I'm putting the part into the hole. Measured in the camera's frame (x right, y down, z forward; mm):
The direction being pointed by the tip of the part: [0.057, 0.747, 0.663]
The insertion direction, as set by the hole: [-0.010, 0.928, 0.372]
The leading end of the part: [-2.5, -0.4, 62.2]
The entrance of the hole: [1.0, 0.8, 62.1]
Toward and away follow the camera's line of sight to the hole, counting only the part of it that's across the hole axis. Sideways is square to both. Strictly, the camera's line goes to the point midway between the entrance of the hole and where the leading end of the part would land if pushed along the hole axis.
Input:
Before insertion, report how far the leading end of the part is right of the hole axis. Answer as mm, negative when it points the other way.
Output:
-3.6

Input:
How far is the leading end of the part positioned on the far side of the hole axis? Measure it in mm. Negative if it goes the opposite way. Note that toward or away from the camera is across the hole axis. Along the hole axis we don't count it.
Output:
+0.6

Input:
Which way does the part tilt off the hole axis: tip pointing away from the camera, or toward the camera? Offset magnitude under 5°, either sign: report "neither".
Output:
away

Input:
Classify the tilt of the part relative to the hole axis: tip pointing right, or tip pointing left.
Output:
right
